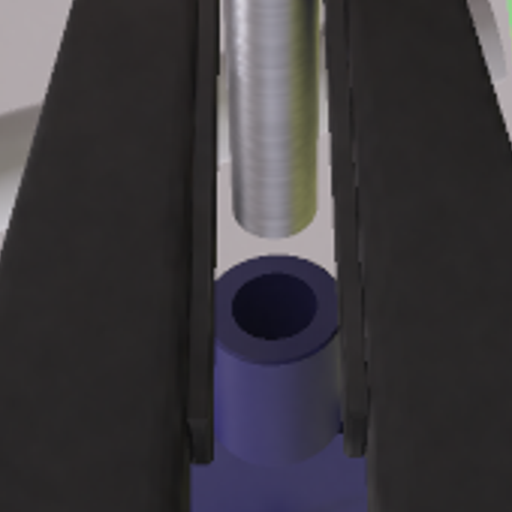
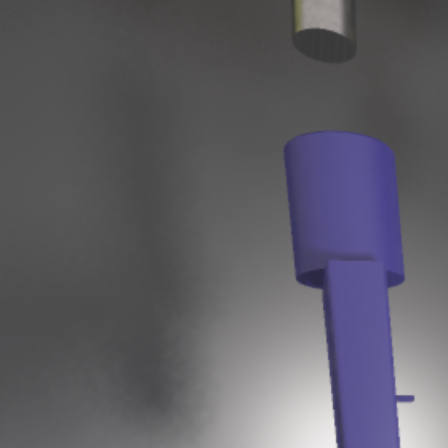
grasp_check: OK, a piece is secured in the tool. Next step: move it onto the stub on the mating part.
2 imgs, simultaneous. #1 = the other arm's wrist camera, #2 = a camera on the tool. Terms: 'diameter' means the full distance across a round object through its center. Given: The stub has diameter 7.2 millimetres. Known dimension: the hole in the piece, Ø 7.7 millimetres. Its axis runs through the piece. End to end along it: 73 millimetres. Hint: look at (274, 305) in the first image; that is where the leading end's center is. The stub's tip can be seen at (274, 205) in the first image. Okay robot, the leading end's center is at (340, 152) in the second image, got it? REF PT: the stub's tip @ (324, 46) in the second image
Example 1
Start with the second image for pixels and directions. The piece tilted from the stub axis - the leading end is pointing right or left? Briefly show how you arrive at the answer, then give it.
Leading end at (340, 152)
30 mm back along its center line: (362, 405)
If it were straight, that would be at (345, 405)
The difference has a component of 17.0 px right
At about 8.48 px/mm, that's 17.0 / 8.48 = 2.0 mm
Its back end leans asin(2.0 / 30) = 4° that way, so its leading end points left
Answer: left

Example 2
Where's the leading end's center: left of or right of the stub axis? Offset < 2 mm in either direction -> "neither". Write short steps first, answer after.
Leading end at (340, 152), stub at (324, 46)
Gap along the axis ≈ 11.9 mm
Pushed straight on, it lands at (337, 47)
Its miss has a component of 13.1 px right
Scale that way ≈ 9.03 px/mm
Offset = 13.1 / 9.03 = 1.5 mm
Answer: neither

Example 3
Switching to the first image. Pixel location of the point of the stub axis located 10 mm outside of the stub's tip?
(276, 279)

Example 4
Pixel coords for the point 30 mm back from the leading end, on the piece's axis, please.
(280, 500)

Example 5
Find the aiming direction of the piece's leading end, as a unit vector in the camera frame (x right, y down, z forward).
[0.04, -0.80, -0.60]

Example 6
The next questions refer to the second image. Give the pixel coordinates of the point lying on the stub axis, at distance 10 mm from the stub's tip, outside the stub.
(326, 134)

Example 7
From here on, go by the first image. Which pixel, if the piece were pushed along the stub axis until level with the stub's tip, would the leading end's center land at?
(273, 219)

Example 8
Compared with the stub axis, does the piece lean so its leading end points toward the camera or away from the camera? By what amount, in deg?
away, 4°

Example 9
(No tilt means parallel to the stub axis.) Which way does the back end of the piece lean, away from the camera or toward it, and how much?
Toward the camera, 4 degrees.
